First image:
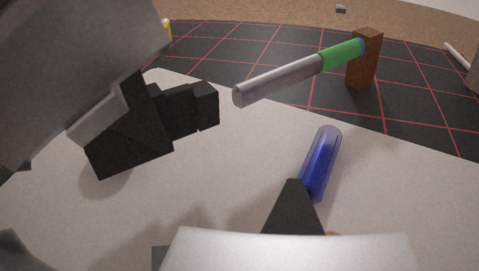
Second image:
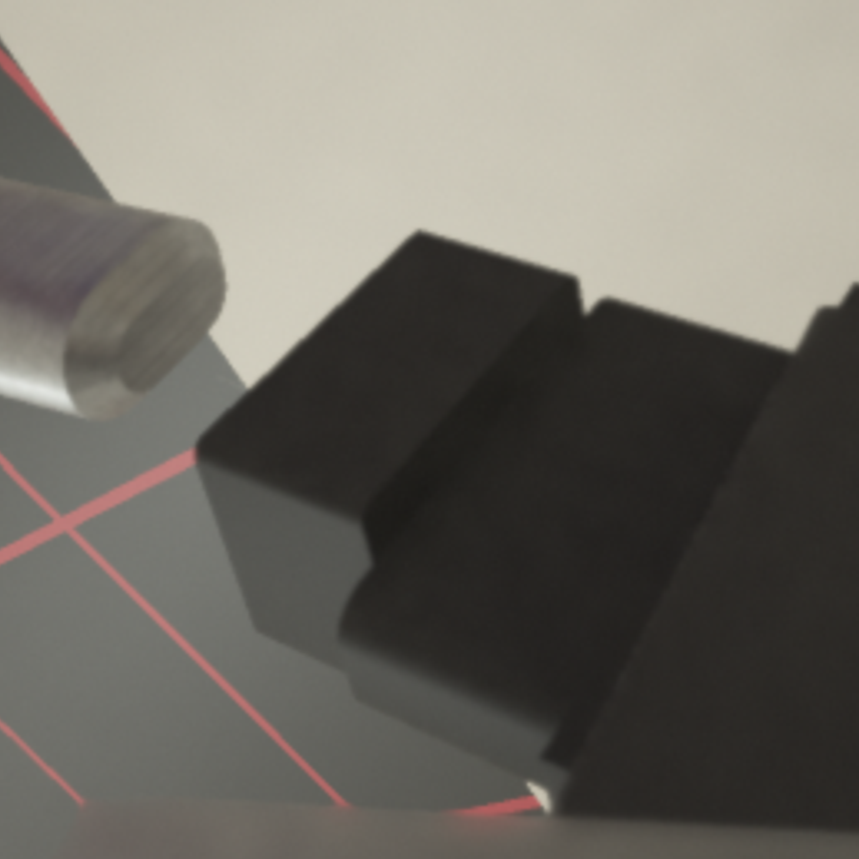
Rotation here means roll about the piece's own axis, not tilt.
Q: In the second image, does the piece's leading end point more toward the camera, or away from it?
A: away

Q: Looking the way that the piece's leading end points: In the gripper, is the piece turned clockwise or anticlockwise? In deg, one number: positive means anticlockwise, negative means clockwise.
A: 8.7

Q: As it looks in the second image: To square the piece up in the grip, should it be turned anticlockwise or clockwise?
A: clockwise
